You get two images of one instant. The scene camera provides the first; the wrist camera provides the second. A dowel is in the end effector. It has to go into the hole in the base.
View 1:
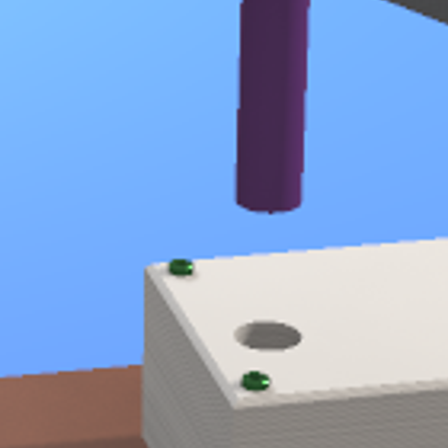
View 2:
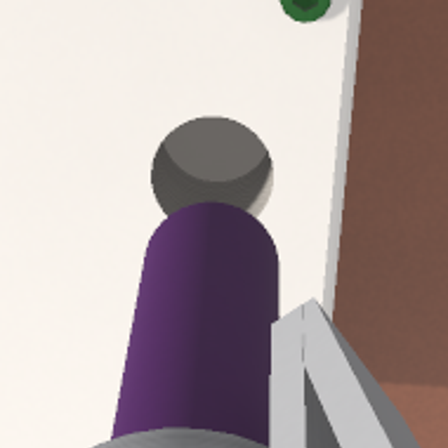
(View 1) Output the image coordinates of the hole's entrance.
(267, 335)
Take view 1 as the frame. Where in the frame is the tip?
(268, 200)
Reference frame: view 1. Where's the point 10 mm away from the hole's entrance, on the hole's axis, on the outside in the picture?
(269, 285)
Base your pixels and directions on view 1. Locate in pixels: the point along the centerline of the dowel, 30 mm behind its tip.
(273, 41)
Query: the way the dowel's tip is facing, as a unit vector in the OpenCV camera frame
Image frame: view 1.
[0.03, 0.93, 0.37]
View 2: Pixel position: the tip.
(211, 267)
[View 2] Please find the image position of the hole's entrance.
(212, 176)
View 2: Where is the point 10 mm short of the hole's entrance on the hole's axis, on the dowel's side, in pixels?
(209, 206)
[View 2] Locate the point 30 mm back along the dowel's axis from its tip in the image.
(200, 403)
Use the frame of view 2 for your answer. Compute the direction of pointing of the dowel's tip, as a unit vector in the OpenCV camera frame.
[0.03, -0.44, 0.90]
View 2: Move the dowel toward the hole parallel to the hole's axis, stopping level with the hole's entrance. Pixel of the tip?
(218, 180)
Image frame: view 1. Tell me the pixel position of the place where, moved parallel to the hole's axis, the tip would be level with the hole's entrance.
(263, 335)
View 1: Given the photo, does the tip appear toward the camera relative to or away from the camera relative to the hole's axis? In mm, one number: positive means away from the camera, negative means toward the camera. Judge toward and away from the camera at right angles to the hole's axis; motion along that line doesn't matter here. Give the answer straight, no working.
0.1
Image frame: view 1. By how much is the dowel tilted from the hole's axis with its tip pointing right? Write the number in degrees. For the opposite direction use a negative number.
0
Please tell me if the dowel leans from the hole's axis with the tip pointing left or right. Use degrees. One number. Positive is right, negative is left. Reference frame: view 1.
0
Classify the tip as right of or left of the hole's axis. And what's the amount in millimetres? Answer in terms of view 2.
Right, 0.7 mm
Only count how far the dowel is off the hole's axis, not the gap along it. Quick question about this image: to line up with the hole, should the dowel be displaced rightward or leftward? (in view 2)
It should be displaced leftward.
